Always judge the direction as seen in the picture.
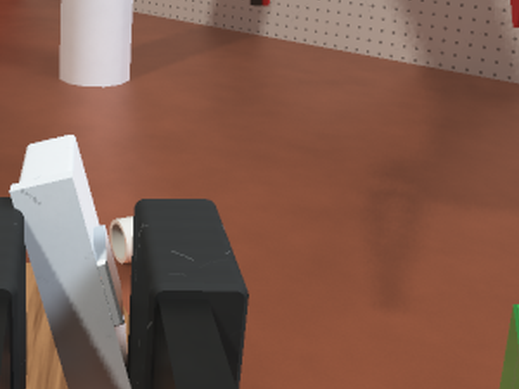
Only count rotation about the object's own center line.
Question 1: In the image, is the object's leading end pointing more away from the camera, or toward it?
away

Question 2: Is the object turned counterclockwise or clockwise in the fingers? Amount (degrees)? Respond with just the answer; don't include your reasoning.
15° counterclockwise

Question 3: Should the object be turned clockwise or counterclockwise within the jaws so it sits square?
clockwise
